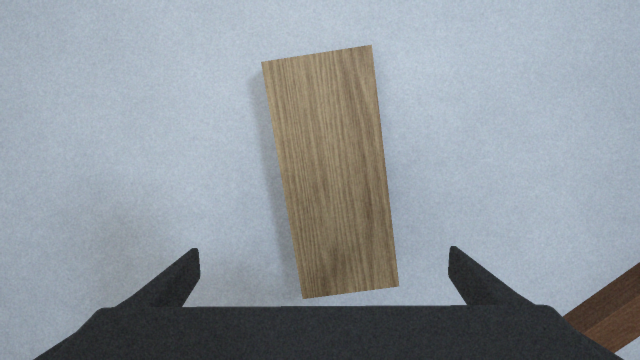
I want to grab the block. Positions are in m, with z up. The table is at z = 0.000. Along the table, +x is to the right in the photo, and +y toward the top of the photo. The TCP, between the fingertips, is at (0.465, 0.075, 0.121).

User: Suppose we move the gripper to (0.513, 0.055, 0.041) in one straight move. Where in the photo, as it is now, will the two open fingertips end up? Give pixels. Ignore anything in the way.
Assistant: (324, 236) and (488, 235)

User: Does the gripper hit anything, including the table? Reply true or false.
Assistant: false

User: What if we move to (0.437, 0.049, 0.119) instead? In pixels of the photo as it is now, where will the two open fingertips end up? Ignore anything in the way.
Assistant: (137, 320) and (372, 319)

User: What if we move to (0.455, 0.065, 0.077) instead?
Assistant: (205, 244) and (399, 242)

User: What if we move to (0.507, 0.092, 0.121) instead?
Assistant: (308, 220) and (564, 218)

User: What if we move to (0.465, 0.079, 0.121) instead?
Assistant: (197, 253) and (447, 251)
